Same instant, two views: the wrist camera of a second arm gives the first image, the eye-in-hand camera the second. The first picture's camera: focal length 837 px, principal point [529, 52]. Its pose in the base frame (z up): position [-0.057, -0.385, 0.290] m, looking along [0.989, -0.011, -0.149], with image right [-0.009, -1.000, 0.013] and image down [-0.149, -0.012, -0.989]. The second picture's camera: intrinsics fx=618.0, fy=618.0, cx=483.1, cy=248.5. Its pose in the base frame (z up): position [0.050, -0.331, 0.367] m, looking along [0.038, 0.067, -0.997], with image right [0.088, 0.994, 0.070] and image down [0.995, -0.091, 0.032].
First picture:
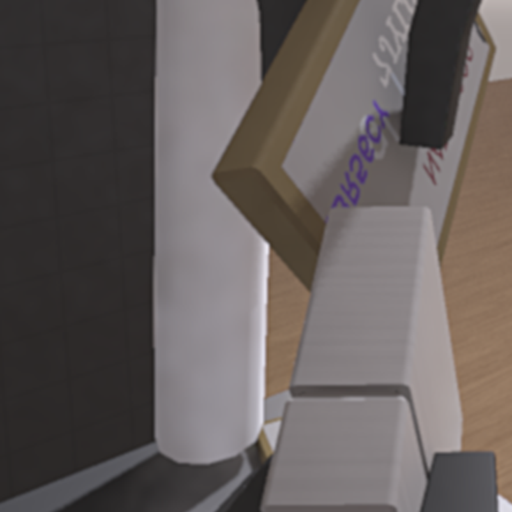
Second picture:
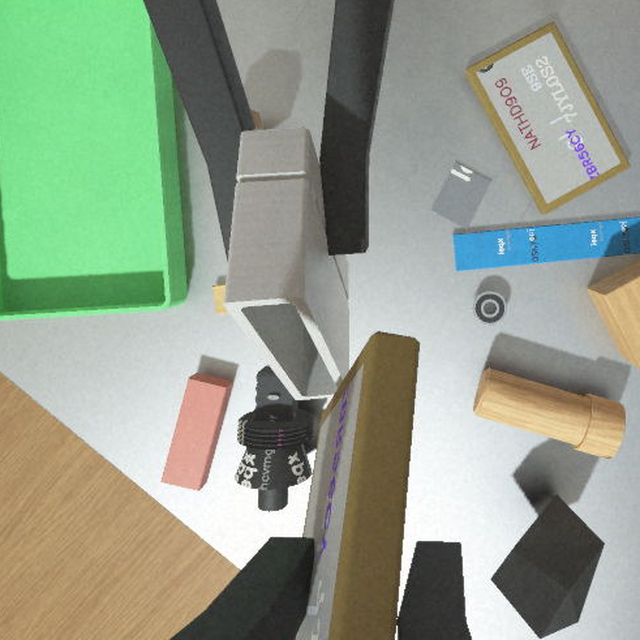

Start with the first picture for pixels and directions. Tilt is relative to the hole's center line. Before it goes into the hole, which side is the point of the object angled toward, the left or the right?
It's angled toward the left.
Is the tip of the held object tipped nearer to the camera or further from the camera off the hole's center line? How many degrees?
further, 3.2°
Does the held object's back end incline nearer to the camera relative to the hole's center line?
yes
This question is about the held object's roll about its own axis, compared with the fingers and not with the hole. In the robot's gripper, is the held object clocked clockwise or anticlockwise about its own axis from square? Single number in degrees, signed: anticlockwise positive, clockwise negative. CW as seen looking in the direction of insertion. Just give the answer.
-21.9
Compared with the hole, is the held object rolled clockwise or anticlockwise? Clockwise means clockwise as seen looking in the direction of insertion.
clockwise
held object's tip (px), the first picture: [322, 284]
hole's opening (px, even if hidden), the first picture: [405, 330]
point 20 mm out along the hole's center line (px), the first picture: [417, 235]
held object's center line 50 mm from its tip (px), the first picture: [395, 88]
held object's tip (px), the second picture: [363, 379]
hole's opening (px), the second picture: [298, 358]
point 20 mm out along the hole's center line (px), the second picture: [295, 446]
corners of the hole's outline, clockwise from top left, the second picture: [238, 307], [293, 302], [340, 393], [302, 397]
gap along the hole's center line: 7.4 mm
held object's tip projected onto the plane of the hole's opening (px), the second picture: [363, 348]
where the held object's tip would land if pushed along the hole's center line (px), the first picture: [313, 322]
